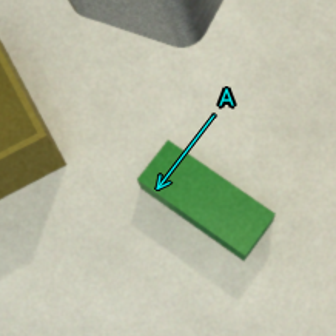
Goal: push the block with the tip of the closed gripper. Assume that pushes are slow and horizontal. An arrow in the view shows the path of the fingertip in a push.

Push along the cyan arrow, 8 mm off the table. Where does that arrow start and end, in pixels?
From (214, 115) to (157, 188)

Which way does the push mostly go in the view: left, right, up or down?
down

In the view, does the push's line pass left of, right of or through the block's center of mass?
Left of it

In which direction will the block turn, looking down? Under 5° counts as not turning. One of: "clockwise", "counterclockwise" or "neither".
counterclockwise
